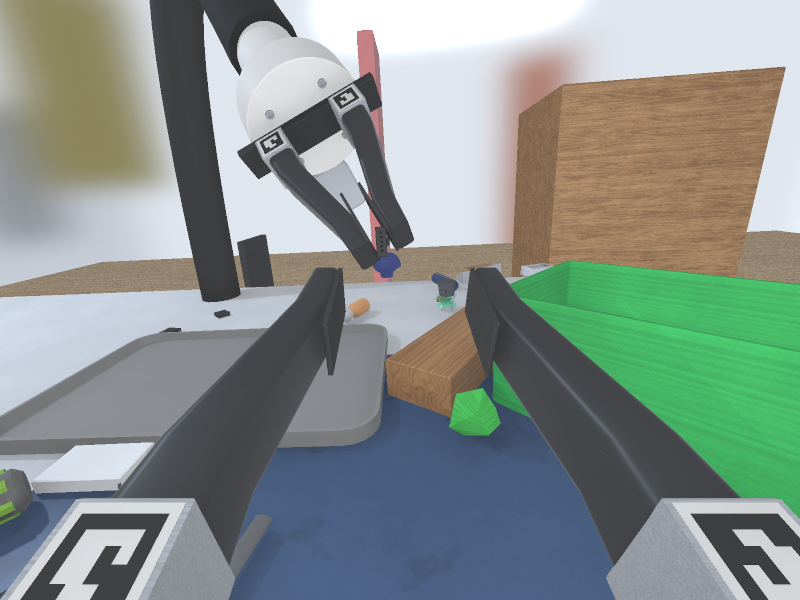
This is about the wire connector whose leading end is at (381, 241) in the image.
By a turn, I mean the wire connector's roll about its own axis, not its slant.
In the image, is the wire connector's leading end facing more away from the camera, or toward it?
toward
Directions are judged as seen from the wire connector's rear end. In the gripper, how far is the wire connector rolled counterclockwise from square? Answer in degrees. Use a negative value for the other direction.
26
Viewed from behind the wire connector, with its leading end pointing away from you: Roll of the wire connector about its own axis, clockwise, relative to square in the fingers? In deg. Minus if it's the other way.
-26
